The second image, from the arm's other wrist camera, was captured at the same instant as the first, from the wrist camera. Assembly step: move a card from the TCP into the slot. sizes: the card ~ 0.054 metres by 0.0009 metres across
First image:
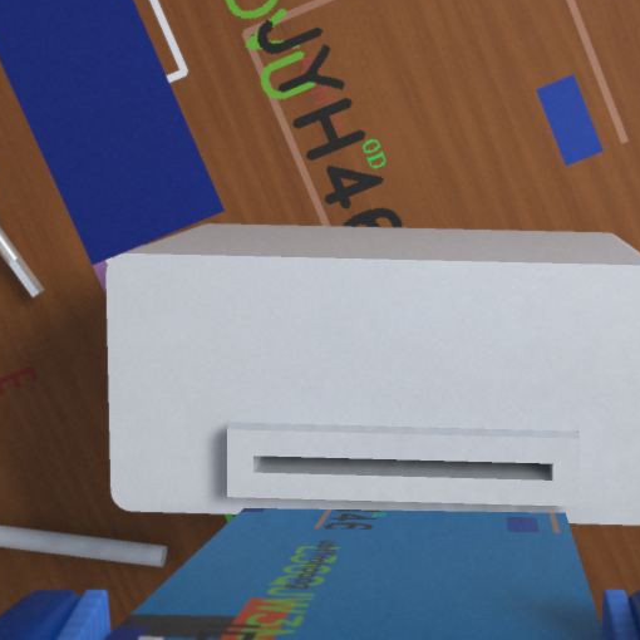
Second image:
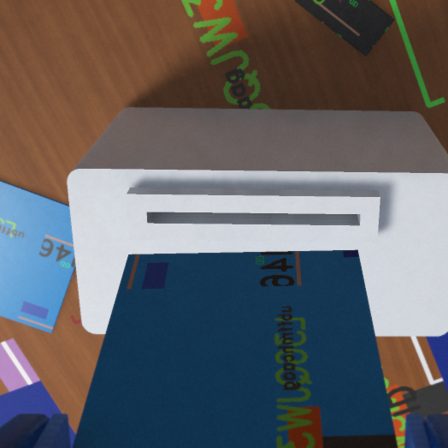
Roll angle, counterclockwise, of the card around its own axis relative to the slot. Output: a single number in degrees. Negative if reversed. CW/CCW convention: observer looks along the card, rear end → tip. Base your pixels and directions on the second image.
1
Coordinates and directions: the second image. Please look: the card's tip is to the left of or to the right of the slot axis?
left
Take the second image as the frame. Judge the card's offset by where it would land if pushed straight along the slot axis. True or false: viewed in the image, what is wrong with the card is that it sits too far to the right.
False
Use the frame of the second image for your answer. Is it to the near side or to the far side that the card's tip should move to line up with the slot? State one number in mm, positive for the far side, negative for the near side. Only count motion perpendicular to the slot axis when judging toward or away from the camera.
0.4
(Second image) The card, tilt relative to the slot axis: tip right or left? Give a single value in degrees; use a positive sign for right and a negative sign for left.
-2
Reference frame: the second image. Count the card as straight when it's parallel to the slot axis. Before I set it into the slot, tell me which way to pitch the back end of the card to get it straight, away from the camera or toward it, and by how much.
Toward the camera by 8°
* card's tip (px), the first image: [403, 512]
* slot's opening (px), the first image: [402, 468]
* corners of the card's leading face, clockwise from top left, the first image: [252, 507], [557, 512], [557, 517], [252, 513]
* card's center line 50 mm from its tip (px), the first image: [369, 606]
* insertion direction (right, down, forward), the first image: [0.02, -0.13, 0.99]
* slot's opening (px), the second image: [254, 218]
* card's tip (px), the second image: [244, 253]
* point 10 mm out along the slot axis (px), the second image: [252, 234]
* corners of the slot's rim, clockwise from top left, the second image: [146, 211], [360, 214], [359, 225], [147, 223]
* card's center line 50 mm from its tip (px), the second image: [237, 413]
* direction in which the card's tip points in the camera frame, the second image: [-0.04, -0.49, 0.87]
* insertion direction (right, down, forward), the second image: [-0.02, -0.37, 0.93]
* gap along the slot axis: 21.7 mm
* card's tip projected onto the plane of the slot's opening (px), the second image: [248, 216]
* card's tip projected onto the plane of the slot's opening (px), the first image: [410, 471]
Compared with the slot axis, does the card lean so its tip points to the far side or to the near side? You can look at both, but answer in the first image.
far side
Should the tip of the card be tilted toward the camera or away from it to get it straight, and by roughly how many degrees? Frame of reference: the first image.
Toward the camera, 8°
